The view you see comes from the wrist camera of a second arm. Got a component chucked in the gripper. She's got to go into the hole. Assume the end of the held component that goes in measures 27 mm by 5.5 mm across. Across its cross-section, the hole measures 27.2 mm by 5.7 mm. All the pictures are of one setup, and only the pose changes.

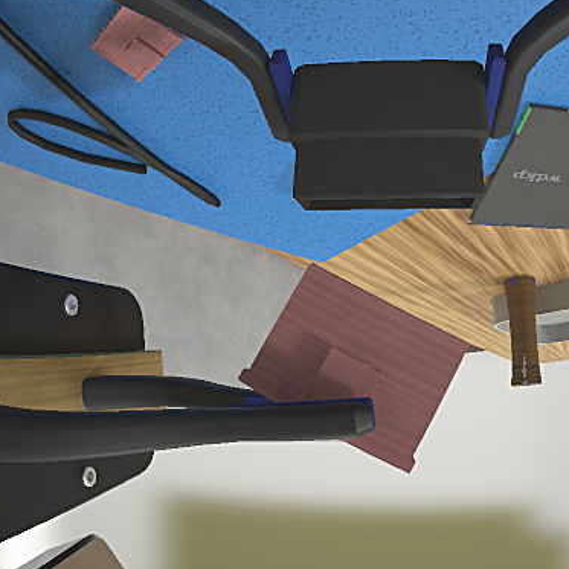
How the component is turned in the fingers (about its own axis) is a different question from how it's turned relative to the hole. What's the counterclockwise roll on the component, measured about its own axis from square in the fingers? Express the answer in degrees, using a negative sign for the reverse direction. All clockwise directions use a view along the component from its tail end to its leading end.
2
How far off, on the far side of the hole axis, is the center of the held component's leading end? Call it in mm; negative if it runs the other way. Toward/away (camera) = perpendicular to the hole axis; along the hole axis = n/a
0.0
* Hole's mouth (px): (388, 203)
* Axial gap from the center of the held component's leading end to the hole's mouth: 16.3 mm

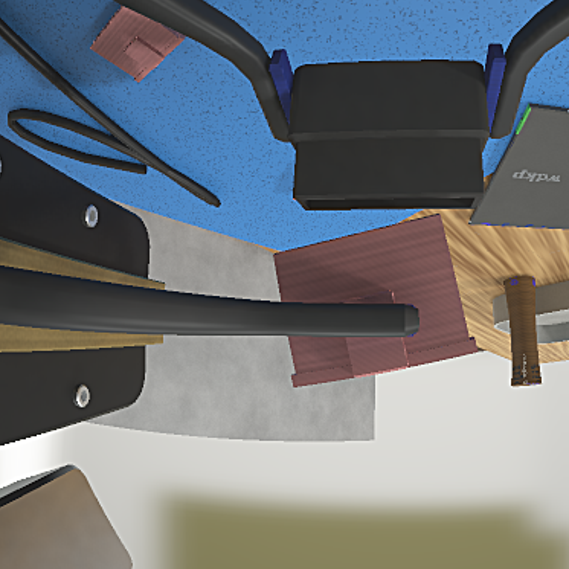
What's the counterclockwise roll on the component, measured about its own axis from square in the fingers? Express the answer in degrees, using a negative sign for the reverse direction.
13
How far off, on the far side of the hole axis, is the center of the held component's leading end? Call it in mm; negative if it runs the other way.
0.0
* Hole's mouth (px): (388, 203)
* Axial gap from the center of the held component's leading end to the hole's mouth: 5.4 mm

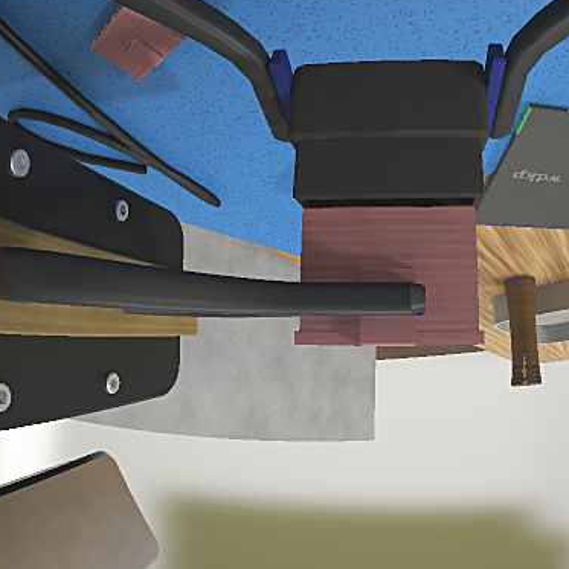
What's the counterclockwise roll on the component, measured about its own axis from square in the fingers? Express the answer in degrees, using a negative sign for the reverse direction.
0
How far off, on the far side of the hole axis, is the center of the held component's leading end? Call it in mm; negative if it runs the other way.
0.0
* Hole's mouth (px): (388, 203)
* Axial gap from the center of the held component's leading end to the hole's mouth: 1.1 mm

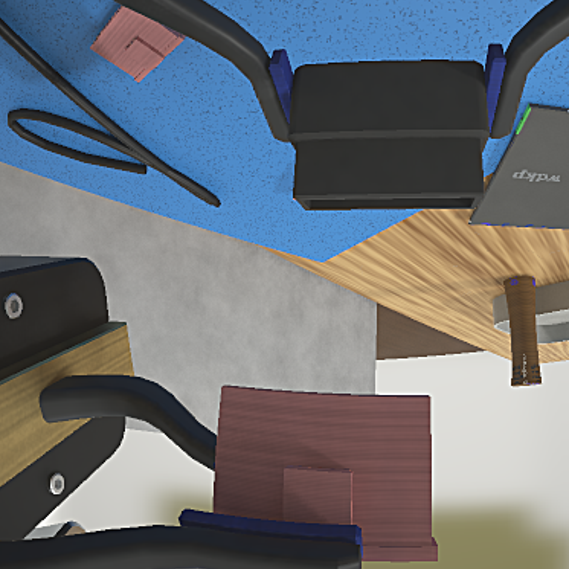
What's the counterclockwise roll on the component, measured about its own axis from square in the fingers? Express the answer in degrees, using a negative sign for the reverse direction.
1
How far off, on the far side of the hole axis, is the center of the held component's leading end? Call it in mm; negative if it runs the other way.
-10.0
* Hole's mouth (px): (388, 203)
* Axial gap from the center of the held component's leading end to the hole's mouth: 28.7 mm

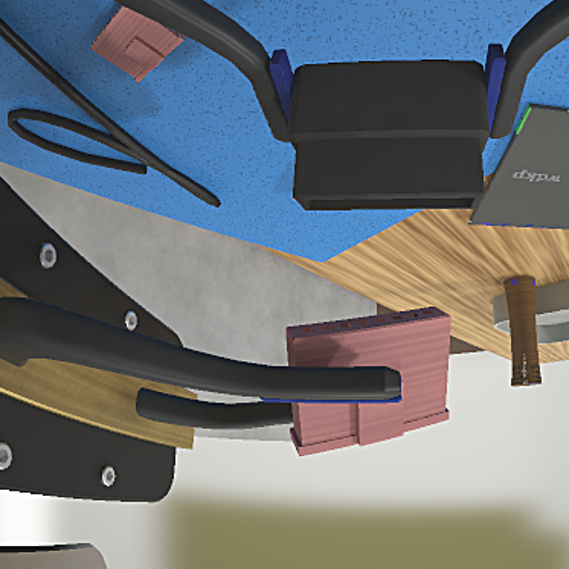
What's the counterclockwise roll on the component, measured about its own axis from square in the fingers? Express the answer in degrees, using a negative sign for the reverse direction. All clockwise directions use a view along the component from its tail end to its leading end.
-30
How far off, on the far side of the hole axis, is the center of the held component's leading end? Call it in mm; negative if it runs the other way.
3.0
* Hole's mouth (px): (388, 203)
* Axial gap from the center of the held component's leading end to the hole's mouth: 18.8 mm

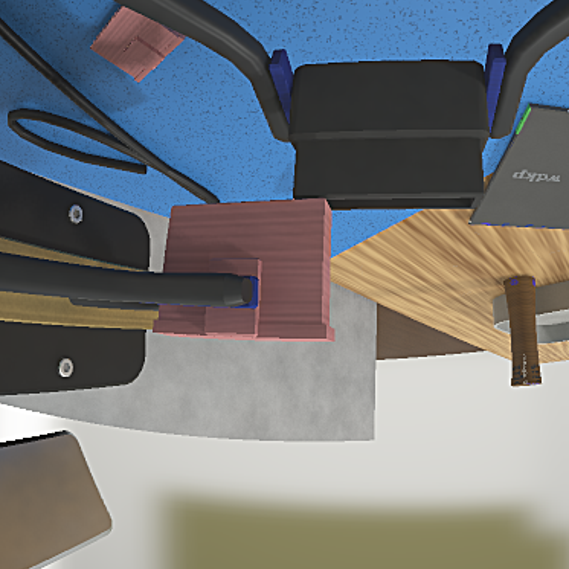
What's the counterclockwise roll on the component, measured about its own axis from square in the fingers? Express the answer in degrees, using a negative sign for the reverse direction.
-6
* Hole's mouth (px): (388, 203)
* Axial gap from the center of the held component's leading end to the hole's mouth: 0.7 mm

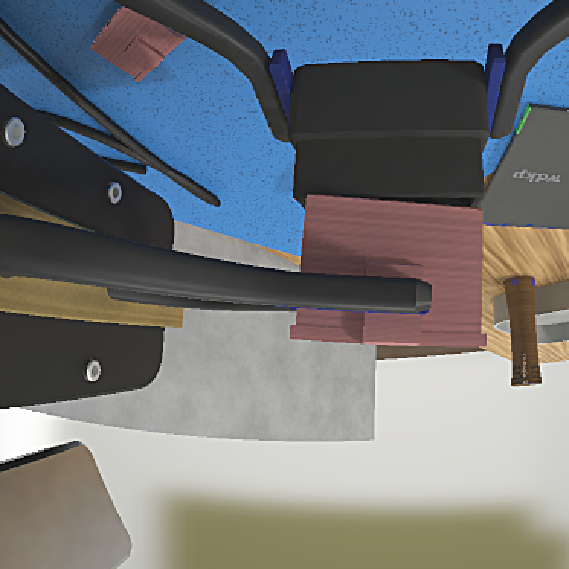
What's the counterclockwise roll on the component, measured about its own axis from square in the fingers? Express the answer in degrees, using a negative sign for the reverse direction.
-8
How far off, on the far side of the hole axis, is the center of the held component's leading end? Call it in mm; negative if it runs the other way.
-2.1
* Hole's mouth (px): (388, 203)
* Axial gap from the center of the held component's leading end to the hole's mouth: 0.9 mm

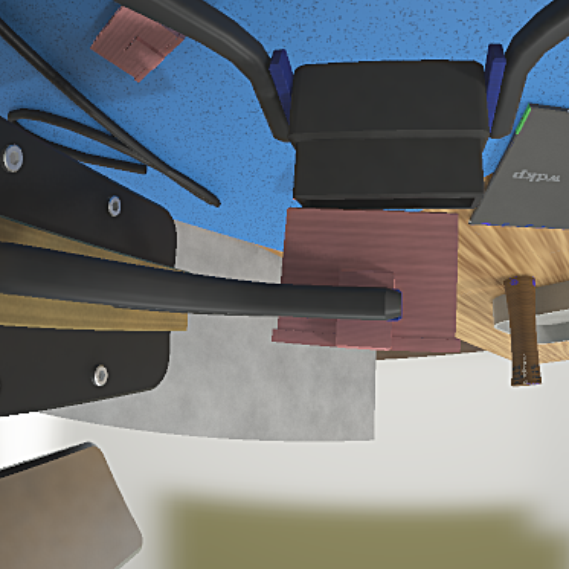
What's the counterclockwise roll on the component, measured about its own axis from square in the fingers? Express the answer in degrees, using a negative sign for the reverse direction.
0
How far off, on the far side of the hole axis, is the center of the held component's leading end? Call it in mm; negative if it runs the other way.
0.3
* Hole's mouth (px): (388, 203)
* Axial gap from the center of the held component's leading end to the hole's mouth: 1.6 mm
